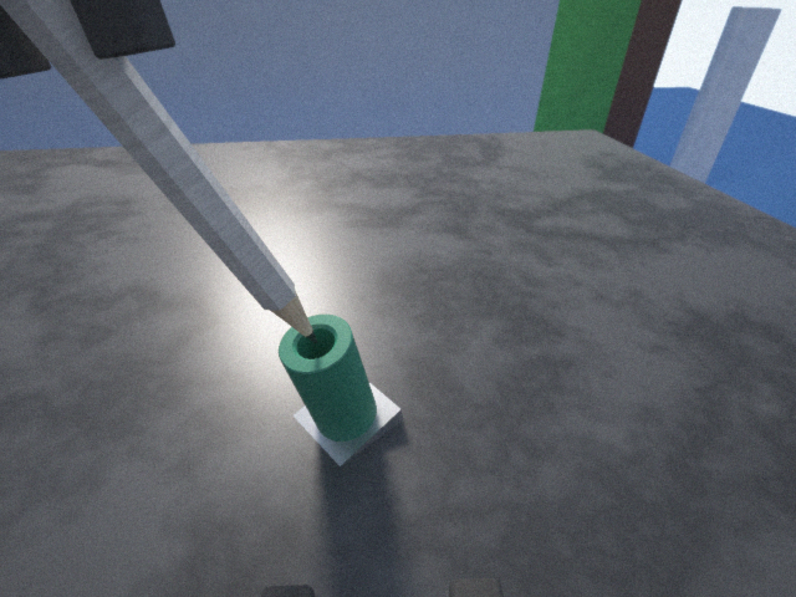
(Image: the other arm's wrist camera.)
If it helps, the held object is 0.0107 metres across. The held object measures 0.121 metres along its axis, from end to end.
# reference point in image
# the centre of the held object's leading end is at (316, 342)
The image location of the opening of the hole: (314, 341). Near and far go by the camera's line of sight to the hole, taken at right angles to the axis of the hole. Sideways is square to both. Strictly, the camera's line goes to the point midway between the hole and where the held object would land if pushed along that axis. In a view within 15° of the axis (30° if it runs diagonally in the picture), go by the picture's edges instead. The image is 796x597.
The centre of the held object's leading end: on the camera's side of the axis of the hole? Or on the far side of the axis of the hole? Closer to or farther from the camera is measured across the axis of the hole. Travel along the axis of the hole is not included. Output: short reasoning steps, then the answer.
Leading end at (316, 342), hole at (314, 341)
Gap along the axis ≈ 1.3 mm
Pushed straight in, it lands at (317, 344)
Its miss has a component of 4.3 px towards the camera
Scale that way ≈ 2.4 px/mm
Offset = 4.3 / 2.4 = 1.8 mm
=> camera's side
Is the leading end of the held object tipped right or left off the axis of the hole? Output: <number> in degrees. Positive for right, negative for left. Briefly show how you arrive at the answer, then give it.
Leading end at (316, 342)
50 mm back along its center line: (212, 213)
If it were straight, that would be at (254, 201)
The difference has a component of 43.7 px left
At about 4.61 px/mm, that's 43.7 / 4.61 = 9.5 mm
Its back end leans asin(9.5 / 50) = 11° that way, so its leading end points right
=> 11
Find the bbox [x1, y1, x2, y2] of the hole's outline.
[295, 326, 334, 357]
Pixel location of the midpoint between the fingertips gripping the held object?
(73, 64)
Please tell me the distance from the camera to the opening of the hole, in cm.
14.1 cm
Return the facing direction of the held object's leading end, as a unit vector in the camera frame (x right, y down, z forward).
[0.34, 0.65, 0.68]
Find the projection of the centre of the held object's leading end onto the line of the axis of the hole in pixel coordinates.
(313, 338)
